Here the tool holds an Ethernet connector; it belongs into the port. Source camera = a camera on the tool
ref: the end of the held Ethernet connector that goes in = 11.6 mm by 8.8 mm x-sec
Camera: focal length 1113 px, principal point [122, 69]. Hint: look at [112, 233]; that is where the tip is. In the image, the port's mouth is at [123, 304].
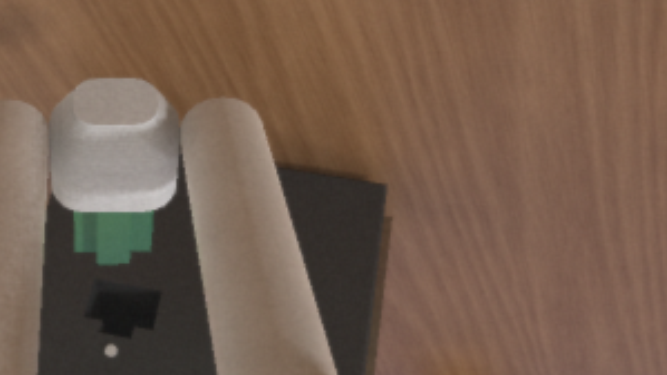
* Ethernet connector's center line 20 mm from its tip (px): [114, 157]
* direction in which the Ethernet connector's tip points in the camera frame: [-0.02, 0.66, 0.76]
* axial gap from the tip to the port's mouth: 25.1 mm
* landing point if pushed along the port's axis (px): [127, 299]

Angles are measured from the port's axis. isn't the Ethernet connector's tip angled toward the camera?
yes

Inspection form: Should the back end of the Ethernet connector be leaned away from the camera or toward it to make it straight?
The back end should be leaned 4.5° toward the camera.

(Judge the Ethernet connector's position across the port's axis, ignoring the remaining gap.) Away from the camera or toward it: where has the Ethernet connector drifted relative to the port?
Away from it

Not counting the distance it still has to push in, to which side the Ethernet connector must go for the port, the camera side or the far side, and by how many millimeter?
To the camera side, 0.7 mm.

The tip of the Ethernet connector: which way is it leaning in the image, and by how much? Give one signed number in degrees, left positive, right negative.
7.6°

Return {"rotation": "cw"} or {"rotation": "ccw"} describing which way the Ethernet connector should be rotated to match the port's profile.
{"rotation": "cw"}
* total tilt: 8.8°
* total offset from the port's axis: 1.1 mm
